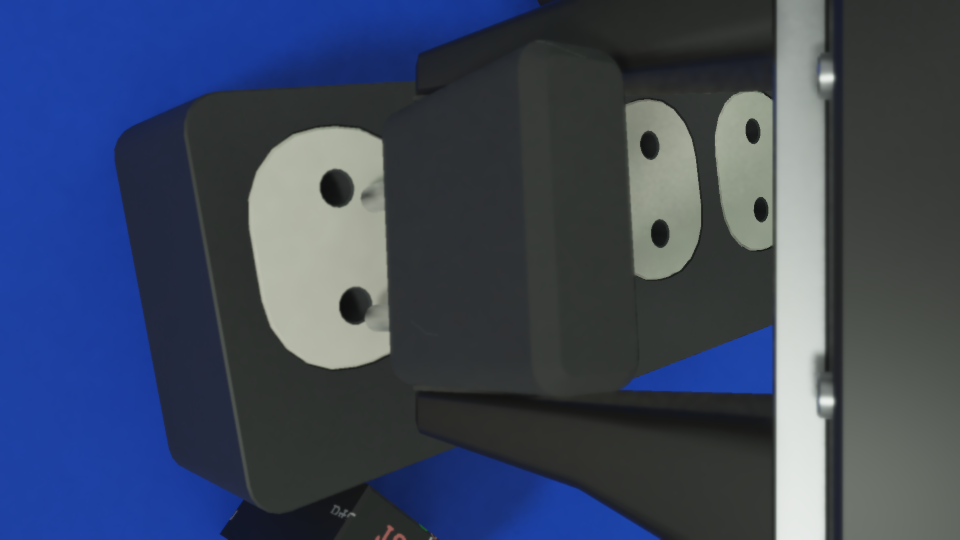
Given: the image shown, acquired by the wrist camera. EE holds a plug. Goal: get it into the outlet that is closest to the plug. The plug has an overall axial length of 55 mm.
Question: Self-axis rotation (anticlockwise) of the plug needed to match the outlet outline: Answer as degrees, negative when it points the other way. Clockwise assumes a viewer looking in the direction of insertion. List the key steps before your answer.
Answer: Across its tip, its midline runs from [371, 186] to [376, 331]
Matched to the outlet, that would run from [359, 187] to [388, 329]
So it's rolled about 10° clockwise
Final answer: +10

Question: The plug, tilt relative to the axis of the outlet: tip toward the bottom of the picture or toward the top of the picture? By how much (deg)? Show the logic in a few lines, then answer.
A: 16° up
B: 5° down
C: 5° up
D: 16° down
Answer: Tip at [373, 258]
50 mm back along its center line: [566, 219]
If it were straight, that would be at [601, 254]
The difference has a component of 35.5 px toward the top of the picture
At about 8.91 px/mm, that's 35.5 / 8.91 = 4.0 mm
Its tail end leans asin(4.0 / 50) = 5° that way, so its tip points toward the bottom of the picture
Final answer: B

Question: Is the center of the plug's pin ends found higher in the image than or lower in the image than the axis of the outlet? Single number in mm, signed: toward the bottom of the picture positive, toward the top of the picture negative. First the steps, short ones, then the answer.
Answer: Tip at [373, 258], outlet at [346, 247]
Gap along the axis ≈ 2.7 mm
Pushed straight in, it lands at [365, 258]
Its miss has a component of 12.0 px toward the bottom of the picture
Scale that way ≈ 6.22 px/mm
Offset = 12.0 / 6.22 = 1.9 mm
Final answer: +1.9

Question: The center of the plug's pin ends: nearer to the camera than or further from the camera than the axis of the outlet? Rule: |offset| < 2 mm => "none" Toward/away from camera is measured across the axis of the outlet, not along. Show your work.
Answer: Tip at [373, 258], outlet at [346, 247]
Gap along the axis ≈ 2.7 mm
Pushed straight in, it lands at [365, 258]
Its miss has a component of 18.3 px further from the camera
Scale that way ≈ 5.46 px/mm
Offset = 18.3 / 5.46 = 3.4 mm
Final answer: Further

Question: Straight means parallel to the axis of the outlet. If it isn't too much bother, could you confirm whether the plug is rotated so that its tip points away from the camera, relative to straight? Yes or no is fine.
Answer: Yes

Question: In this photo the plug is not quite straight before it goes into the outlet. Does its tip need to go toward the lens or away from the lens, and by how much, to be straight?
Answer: Toward the lens, 6°
